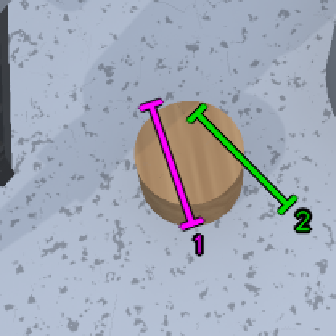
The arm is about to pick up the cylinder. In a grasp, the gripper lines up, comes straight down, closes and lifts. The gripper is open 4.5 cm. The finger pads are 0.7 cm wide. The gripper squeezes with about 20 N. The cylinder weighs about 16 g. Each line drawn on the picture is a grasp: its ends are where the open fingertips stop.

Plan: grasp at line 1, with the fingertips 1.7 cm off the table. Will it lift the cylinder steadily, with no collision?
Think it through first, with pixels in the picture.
Open fingertips: [151, 104] and [191, 223]
Way in: clear.
The fingers overlap it by 0.9 cm from their tips.
Width at the pads: 3.5 cm
Once gripped, the pads press on it about 5° from head-on.
Weight: about 16 g
Center of mass: [190, 164], 0.6 cm horizontally from the middle of where it's gripped
The pads can hold that.
Answer: Yes
